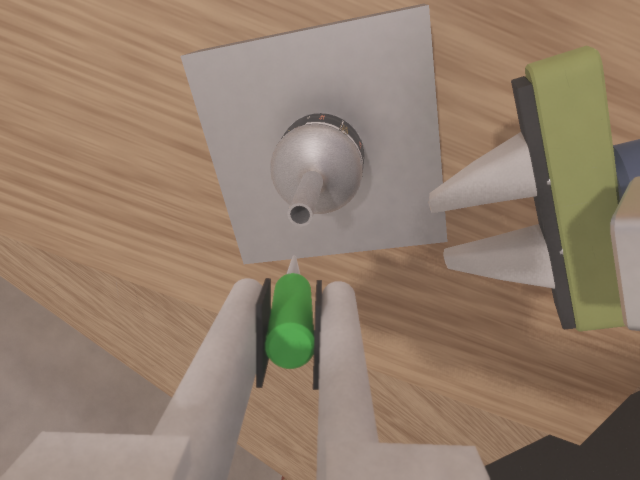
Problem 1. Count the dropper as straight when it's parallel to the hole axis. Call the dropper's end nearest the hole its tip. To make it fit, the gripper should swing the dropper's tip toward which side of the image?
Right
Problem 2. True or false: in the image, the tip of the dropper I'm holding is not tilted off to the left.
False
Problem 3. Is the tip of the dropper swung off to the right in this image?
No.
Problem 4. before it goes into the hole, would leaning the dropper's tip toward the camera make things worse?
no
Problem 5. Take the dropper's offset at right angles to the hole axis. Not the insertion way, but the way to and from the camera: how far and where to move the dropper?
4.3 mm closer to the camera
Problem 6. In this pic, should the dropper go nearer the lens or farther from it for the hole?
Nearer
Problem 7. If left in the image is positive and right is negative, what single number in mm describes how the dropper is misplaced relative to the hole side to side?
-3.8 mm
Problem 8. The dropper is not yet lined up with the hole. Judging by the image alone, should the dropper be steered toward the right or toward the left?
Toward the left
